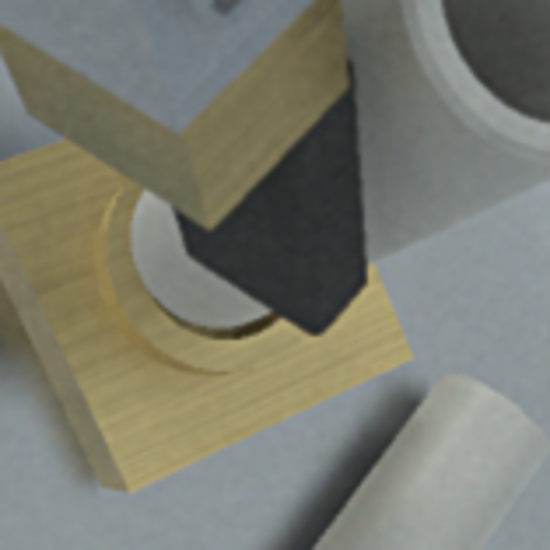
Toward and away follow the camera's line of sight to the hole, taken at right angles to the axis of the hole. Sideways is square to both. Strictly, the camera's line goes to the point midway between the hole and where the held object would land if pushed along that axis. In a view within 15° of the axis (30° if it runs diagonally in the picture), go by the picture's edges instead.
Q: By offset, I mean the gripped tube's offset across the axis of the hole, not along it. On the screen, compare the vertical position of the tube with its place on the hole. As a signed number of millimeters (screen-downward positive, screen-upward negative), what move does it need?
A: +1.9 mm
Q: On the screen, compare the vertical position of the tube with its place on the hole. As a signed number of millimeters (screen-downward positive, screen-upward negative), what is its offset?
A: -1.9 mm
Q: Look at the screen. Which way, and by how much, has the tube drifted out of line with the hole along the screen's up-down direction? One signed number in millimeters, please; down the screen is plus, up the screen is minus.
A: -1.9 mm
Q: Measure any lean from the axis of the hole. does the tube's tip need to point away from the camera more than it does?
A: yes
